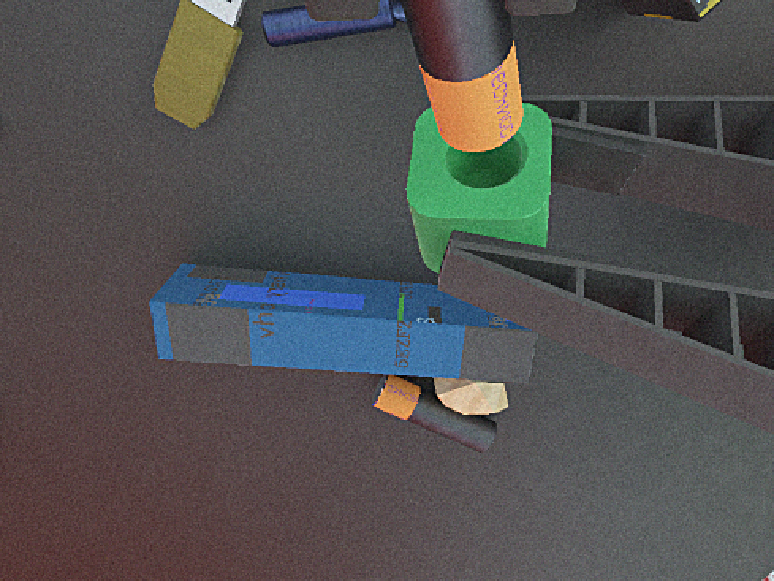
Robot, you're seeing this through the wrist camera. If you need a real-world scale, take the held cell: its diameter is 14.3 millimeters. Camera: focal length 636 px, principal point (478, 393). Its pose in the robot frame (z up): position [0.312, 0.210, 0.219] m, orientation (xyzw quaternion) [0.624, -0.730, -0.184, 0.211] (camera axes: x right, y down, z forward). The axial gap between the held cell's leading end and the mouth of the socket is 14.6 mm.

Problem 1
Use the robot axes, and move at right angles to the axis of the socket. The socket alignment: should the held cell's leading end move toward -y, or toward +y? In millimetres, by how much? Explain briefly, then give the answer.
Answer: Move to the right ≈ 0.1 mm, along [-0.05, -1.00, 0.07]
Move further from the camera ≈ 6.1 mm, along [0.58, -0.08, -0.81]
y: 0.1 × -1.0 + 6.1 × -0.08 = -0.6 mm
Answer: 0.6 mm -y
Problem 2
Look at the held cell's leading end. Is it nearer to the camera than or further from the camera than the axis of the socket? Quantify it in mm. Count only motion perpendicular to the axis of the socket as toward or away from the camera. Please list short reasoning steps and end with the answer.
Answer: Tip at (480, 119), socket at (483, 153)
Gap along the axis ≈ 14.6 mm
Pushed straight in, it lands at (485, 178)
Its miss has a component of 25.6 px nearer to the camera
Scale that way ≈ 4.22 px/mm
Offset = 25.6 / 4.22 = 6.1 mm
Answer: 6.1 mm nearer
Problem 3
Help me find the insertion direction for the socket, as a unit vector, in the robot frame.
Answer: [-0.81, 0.00, -0.59]
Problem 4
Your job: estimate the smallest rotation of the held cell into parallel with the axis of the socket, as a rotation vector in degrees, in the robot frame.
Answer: [3, -1, -5]
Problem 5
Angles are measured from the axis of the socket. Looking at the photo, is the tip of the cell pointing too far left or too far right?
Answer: It's pointing too far right.
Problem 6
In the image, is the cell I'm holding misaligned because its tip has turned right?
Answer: Yes
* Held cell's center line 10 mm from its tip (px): (469, 69)
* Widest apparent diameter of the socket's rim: 78 px
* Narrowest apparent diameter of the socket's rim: 61 px
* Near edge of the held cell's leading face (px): (482, 153)
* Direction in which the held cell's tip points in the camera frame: [0.16, 0.36, 0.92]
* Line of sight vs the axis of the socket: 42 degrees
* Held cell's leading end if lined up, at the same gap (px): (478, 91)
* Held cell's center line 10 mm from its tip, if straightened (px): (476, 69)
